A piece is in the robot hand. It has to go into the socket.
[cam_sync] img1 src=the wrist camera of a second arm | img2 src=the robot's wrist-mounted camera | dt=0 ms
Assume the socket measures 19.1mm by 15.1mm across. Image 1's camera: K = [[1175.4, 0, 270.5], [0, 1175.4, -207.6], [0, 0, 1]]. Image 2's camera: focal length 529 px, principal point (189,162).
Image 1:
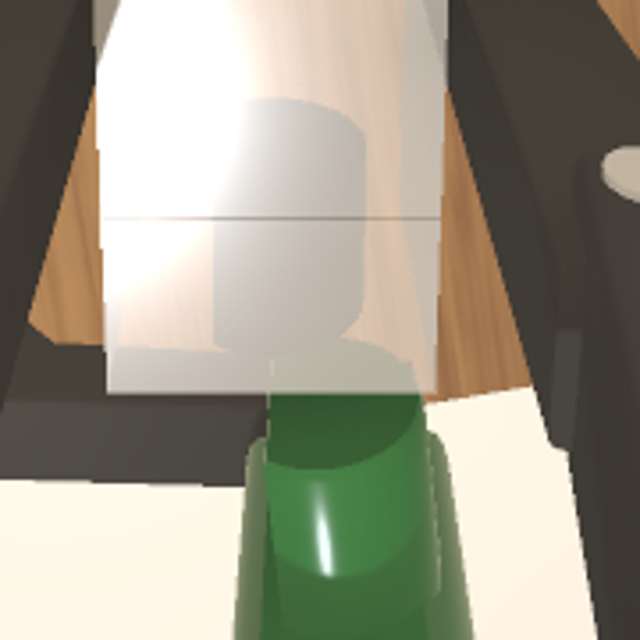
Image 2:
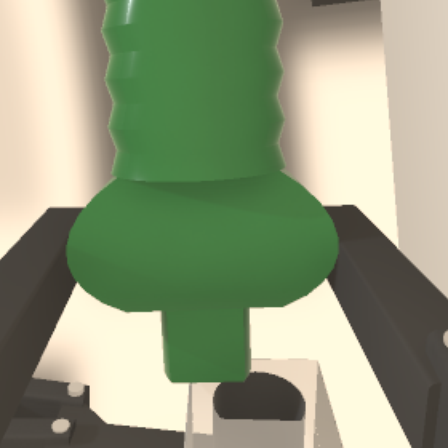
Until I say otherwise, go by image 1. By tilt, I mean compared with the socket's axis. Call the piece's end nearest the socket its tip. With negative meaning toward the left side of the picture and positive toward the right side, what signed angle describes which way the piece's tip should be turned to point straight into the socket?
+6°
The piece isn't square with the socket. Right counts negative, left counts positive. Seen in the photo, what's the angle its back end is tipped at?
-6°
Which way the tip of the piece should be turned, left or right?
It should be turned to the right.
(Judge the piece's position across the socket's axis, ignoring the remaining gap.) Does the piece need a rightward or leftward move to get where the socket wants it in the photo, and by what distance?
Leftward, 5 mm
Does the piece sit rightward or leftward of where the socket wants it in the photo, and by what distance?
Rightward, 5 mm
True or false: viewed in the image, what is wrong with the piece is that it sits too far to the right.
True
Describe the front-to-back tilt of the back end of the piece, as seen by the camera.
Leaning toward the camera
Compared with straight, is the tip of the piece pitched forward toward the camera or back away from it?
The tip is pitched back away from the camera.
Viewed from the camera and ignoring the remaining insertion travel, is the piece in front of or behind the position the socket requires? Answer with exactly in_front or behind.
in_front
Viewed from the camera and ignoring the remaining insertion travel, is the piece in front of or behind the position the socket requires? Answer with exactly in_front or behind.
in_front
